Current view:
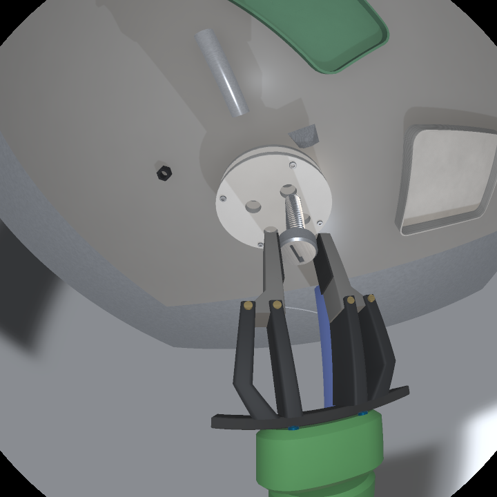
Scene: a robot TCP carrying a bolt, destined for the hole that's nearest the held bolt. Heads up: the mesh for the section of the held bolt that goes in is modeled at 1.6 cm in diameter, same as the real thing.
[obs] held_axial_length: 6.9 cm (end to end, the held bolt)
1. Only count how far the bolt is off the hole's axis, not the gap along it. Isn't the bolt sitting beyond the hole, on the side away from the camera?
Yes

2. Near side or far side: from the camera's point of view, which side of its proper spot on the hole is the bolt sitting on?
Far side

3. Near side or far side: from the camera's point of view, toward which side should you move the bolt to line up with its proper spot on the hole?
Near side

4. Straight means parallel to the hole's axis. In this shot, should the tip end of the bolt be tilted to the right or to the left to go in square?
It should be tilted to the left.

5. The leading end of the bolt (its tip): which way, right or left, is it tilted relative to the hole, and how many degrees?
Right, 3°

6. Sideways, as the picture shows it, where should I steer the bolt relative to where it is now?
Further left

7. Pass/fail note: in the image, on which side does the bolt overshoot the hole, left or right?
Right

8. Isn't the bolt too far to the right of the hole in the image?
Yes
